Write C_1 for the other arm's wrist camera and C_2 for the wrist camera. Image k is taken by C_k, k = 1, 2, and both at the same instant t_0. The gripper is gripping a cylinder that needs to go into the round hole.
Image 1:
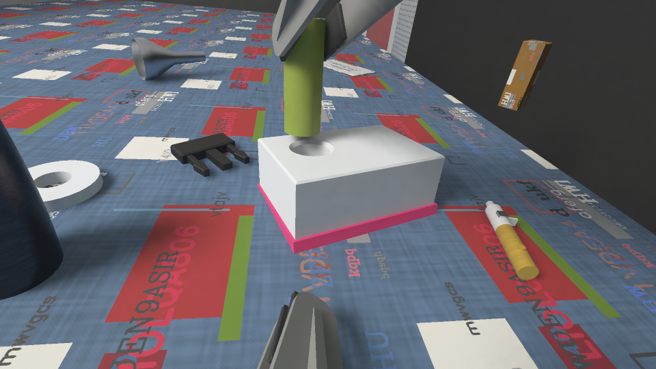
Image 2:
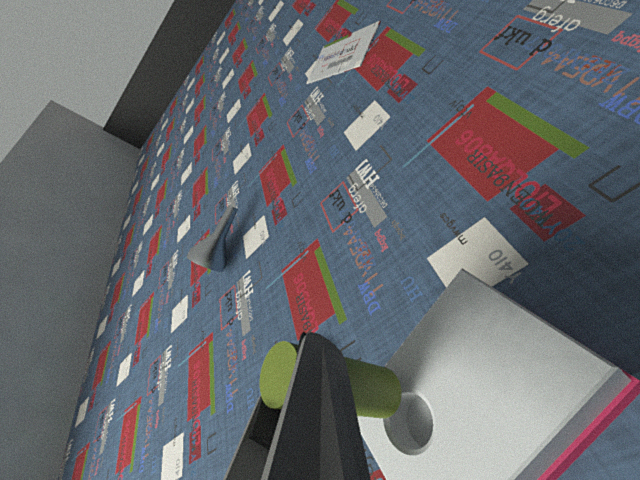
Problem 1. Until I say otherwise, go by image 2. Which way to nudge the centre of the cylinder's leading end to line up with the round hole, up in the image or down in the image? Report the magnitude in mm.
9.2 mm down
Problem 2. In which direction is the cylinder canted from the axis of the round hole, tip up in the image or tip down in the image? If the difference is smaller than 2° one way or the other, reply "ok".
ok
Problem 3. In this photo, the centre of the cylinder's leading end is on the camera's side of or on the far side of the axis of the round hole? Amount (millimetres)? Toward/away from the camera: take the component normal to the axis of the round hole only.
9.8 mm to the far side
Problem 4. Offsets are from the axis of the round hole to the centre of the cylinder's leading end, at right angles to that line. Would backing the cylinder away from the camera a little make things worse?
Yes
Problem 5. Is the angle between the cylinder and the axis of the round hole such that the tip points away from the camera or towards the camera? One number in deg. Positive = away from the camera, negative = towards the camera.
0
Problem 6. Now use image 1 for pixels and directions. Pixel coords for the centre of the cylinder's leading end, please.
(302, 130)
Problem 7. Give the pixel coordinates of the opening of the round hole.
(311, 147)
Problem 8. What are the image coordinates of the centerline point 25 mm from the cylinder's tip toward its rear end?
(303, 86)
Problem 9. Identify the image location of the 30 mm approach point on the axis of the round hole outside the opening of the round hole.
(313, 92)
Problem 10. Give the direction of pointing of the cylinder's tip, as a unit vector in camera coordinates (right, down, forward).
[-0.05, 0.89, 0.46]
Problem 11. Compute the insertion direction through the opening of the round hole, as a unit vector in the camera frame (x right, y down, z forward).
[-0.05, 0.89, 0.46]
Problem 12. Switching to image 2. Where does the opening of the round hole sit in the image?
(407, 419)
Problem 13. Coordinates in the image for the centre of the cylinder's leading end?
(381, 391)
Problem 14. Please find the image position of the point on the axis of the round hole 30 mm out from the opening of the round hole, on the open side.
(362, 414)
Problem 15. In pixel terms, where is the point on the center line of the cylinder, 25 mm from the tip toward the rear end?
(343, 384)
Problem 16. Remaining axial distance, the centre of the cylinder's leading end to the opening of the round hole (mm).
5.4 mm
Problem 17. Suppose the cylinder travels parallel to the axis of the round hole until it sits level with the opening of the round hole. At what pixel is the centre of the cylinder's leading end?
(388, 392)
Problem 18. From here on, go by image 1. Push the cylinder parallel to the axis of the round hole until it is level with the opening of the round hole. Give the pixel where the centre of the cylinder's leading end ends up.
(302, 139)
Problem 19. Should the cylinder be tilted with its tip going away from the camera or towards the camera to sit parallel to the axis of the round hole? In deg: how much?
0°
